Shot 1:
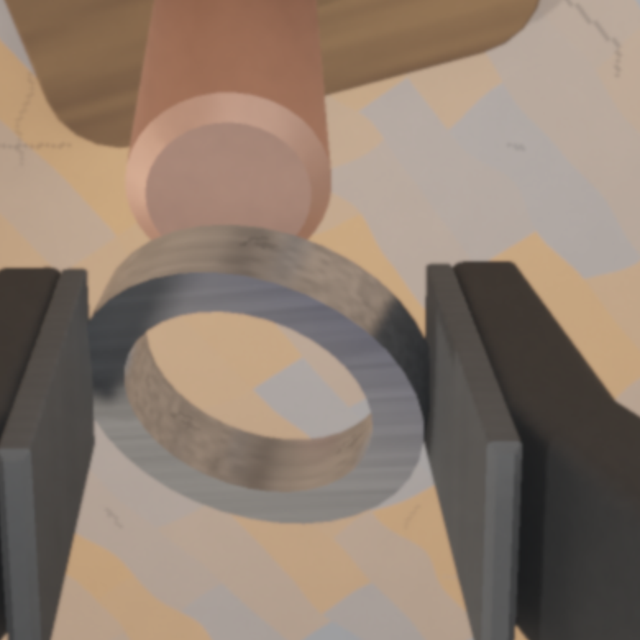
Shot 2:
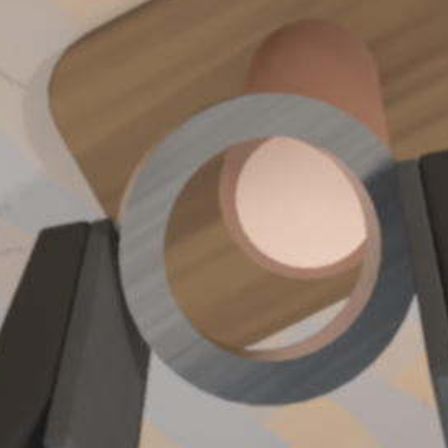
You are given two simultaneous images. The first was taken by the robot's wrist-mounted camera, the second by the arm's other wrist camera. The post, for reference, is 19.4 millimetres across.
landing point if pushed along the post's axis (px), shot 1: (263, 222)
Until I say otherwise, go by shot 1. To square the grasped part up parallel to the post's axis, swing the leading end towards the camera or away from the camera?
away
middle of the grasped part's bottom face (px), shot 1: (264, 354)
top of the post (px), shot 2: (306, 199)
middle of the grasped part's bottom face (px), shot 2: (262, 241)
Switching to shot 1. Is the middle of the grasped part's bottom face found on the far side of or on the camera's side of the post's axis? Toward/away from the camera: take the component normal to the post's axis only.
far side
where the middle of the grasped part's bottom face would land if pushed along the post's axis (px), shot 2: (271, 179)
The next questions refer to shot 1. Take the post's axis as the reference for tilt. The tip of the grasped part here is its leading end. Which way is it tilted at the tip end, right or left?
right
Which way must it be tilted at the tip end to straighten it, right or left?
left
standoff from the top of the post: 20 mm
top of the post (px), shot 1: (228, 195)
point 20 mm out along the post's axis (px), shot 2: (303, 262)
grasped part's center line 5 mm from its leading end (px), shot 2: (272, 247)
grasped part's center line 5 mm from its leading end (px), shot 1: (248, 399)
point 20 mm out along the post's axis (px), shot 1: (223, 322)
